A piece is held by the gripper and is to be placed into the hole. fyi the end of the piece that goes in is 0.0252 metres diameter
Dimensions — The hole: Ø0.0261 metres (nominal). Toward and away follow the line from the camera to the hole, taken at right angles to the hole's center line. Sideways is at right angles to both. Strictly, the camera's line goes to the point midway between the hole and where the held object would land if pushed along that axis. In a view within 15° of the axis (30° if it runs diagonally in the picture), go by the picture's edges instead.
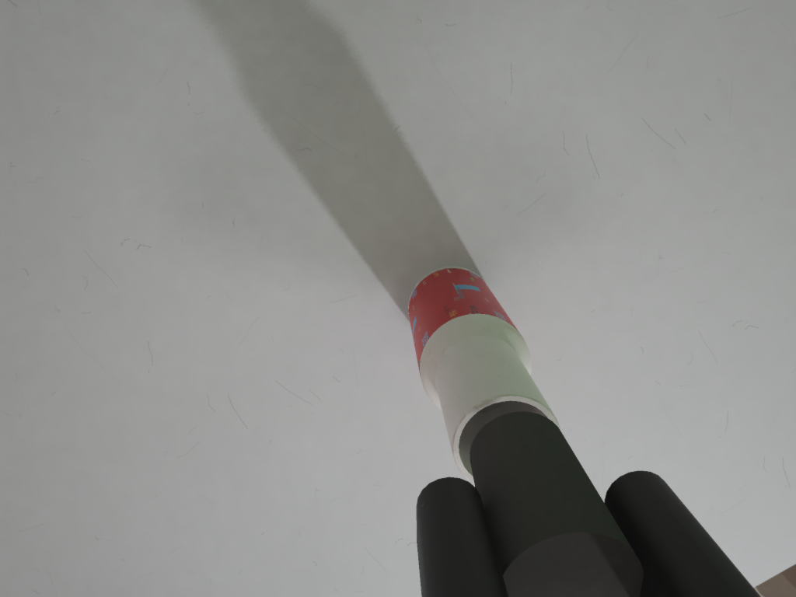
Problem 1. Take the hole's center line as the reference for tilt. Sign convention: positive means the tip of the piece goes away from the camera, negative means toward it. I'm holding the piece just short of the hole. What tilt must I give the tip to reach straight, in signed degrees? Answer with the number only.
2.9

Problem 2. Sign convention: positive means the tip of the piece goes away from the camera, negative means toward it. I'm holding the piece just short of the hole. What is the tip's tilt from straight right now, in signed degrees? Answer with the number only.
-2.9

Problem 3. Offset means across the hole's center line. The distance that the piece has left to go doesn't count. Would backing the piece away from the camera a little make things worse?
No

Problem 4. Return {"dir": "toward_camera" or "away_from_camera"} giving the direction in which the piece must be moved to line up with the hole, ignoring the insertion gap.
{"dir": "away_from_camera"}

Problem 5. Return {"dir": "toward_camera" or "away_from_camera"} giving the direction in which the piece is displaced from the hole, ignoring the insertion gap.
{"dir": "toward_camera"}

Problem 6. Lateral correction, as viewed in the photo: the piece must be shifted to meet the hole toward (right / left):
Left

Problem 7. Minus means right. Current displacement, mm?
-2 mm

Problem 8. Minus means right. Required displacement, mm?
2 mm
